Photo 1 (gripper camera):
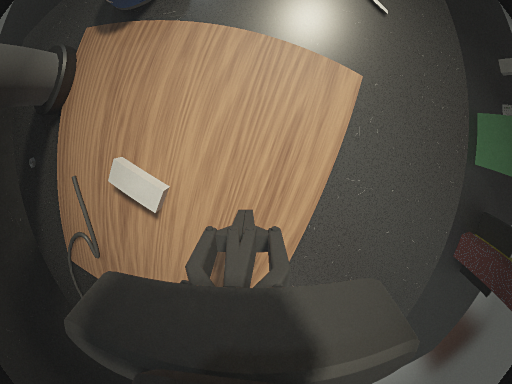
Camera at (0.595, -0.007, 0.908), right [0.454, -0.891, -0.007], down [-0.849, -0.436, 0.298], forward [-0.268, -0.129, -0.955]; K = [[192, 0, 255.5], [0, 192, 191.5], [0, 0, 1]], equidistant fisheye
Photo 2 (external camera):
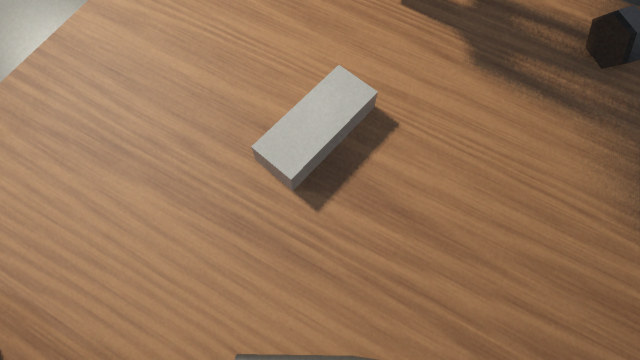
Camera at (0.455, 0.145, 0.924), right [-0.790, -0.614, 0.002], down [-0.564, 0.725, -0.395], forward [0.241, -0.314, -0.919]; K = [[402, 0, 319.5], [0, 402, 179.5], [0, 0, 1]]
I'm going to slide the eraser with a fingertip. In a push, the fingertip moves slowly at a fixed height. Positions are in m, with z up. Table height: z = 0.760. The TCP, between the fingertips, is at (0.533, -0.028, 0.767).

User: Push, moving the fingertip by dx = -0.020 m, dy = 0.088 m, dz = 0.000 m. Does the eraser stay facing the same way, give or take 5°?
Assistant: Yes

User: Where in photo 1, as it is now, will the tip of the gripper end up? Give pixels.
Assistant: (145, 189)

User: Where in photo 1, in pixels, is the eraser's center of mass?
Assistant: (136, 183)

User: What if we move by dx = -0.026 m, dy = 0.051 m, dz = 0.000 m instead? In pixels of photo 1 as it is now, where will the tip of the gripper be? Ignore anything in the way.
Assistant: (179, 214)
